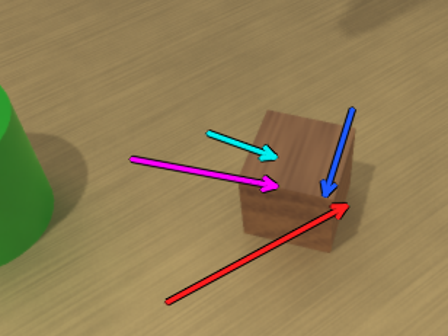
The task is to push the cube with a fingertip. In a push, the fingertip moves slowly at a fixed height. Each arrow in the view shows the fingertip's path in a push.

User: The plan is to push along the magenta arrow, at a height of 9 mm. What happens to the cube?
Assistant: It slides along with almost no turn.
